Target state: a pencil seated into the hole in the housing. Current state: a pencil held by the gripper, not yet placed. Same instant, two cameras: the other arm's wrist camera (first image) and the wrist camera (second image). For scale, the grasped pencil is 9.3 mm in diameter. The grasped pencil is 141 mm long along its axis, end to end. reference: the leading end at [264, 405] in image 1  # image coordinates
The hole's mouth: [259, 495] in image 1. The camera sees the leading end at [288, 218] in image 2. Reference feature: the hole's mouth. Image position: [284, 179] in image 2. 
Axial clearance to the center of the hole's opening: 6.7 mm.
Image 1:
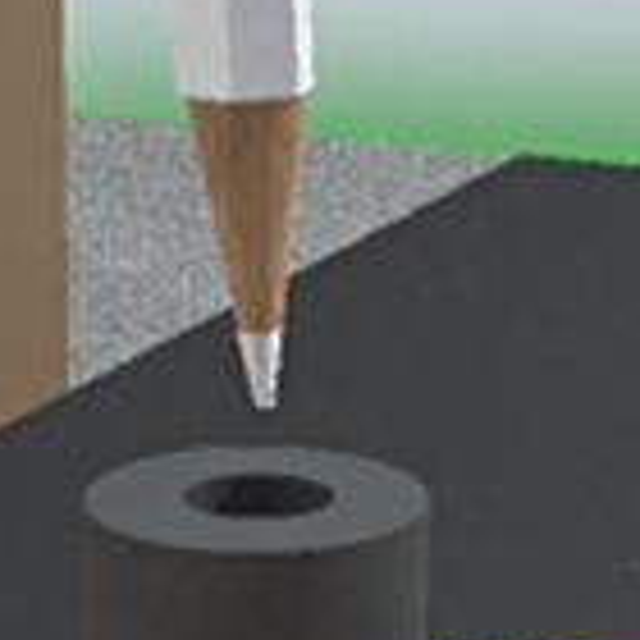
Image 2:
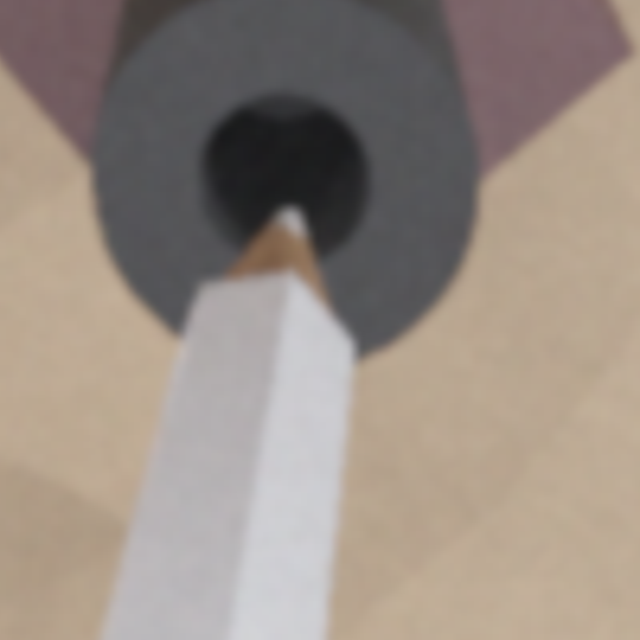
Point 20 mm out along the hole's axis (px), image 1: [261, 218]
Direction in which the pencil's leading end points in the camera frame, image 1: [-0.02, 0.96, 0.30]
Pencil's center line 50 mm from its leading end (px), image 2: [217, 604]
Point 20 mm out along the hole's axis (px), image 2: [285, 293]
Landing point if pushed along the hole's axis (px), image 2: [288, 183]
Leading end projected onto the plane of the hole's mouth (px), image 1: [263, 496]

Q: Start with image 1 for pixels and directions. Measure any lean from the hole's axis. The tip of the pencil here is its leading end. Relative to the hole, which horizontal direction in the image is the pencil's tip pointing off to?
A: Right

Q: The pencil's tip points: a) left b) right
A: b

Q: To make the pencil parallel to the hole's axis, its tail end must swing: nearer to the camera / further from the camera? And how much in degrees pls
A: Further, 1 deg

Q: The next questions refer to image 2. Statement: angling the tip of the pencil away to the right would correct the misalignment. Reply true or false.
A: false

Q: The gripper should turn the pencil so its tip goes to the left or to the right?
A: So the tip goes to the left.
